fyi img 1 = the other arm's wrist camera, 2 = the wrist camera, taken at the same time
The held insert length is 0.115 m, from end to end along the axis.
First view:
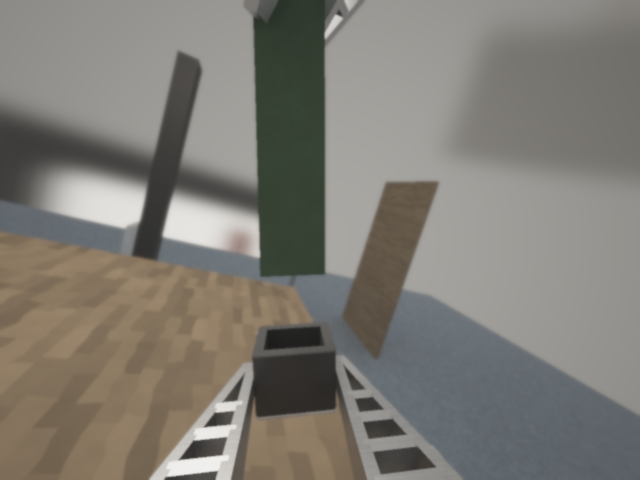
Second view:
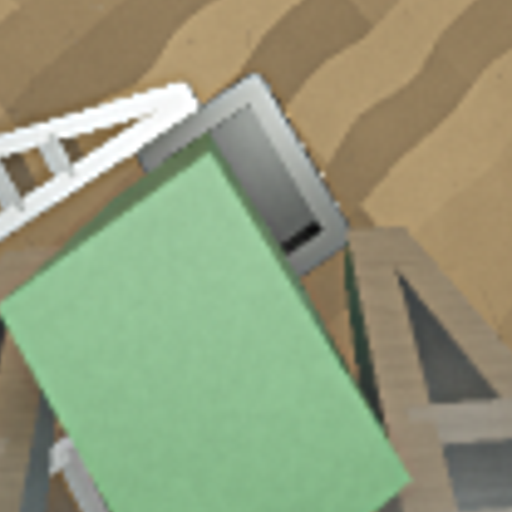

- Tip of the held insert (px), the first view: (292, 271)
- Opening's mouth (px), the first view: (294, 337)
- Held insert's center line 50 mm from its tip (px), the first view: (290, 136)
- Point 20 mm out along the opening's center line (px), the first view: (292, 291)
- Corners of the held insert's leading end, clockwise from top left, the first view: (262, 268), (319, 266), (325, 274), (259, 277)
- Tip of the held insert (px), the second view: (205, 233)
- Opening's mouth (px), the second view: (243, 194)
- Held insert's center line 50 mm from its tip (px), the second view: (204, 273)
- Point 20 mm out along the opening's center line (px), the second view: (239, 205)
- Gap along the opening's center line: 30.2 mm
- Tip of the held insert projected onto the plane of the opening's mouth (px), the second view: (216, 214)
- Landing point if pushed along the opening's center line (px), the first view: (294, 344)
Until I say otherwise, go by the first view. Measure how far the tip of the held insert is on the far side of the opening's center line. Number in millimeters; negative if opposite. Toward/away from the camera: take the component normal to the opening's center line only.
-5.4
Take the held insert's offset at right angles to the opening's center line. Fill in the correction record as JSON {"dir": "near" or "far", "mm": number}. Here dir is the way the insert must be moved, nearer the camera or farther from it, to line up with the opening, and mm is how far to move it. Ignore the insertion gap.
{"dir": "far", "mm": 5.4}
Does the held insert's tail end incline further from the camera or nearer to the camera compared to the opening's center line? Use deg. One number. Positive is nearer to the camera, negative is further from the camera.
-3
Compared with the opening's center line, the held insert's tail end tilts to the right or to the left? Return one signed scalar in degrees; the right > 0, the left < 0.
1
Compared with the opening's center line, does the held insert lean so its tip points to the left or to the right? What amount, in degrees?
Left, 1°
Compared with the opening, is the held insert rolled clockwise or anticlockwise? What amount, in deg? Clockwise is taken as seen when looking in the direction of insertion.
Anticlockwise, 2°
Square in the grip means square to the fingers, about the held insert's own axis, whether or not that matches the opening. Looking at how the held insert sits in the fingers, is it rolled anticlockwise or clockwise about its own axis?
Anticlockwise
